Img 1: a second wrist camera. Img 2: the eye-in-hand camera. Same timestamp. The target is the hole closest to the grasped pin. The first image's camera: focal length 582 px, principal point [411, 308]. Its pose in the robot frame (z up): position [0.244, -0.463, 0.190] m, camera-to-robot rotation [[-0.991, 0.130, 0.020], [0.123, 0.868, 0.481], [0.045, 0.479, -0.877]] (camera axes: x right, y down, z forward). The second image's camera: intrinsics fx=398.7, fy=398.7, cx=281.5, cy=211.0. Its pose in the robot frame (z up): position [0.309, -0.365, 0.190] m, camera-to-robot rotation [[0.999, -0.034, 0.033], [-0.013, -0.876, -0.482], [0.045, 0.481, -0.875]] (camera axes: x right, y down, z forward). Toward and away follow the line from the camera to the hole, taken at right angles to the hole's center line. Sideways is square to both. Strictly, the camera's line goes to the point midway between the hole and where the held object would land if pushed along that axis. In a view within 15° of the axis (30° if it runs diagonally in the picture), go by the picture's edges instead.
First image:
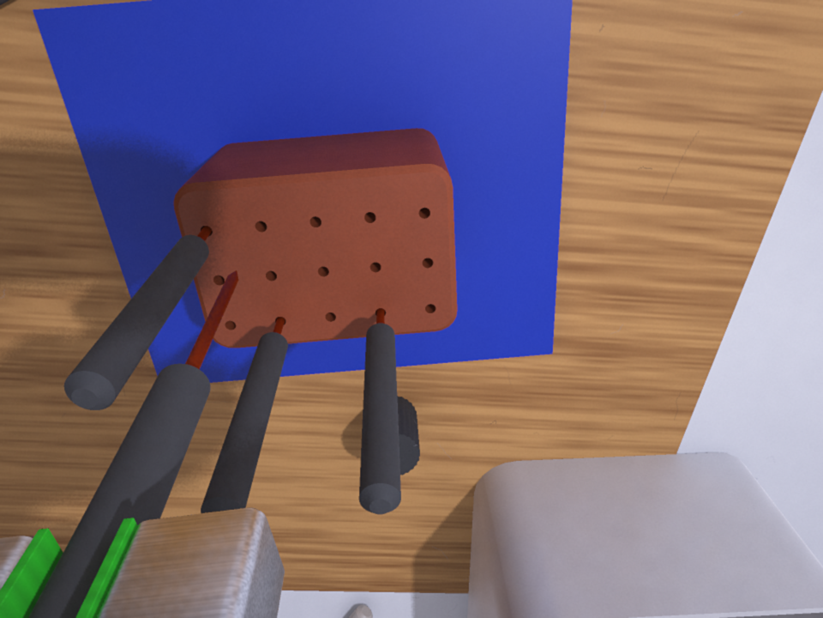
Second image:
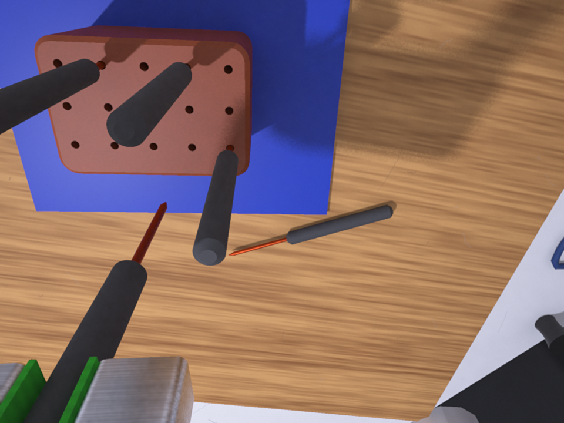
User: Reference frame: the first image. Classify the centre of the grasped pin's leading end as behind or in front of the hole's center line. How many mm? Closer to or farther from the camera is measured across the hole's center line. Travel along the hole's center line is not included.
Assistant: in front, 4.7 mm
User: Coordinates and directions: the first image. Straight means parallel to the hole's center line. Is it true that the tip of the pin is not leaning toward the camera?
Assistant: No
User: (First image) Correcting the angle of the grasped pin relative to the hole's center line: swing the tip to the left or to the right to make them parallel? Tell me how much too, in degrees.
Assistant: right, 1.2°
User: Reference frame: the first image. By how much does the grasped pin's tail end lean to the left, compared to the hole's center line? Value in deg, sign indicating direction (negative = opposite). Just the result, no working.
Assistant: -1.2
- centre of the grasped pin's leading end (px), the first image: [236, 271]
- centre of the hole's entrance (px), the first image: [261, 226]
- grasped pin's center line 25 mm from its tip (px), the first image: [203, 341]
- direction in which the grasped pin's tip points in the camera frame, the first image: [-0.05, -0.51, 0.86]
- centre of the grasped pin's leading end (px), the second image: [165, 202]
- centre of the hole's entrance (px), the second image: [192, 147]
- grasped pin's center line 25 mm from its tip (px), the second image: [143, 247]
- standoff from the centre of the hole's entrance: 36.2 mm
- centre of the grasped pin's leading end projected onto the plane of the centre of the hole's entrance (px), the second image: [186, 157]
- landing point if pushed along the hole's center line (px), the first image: [267, 210]
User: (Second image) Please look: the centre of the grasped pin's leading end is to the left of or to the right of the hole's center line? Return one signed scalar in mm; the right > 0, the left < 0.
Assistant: -0.4
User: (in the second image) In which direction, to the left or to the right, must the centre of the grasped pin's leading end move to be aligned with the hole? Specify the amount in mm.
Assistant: right, 0.4 mm
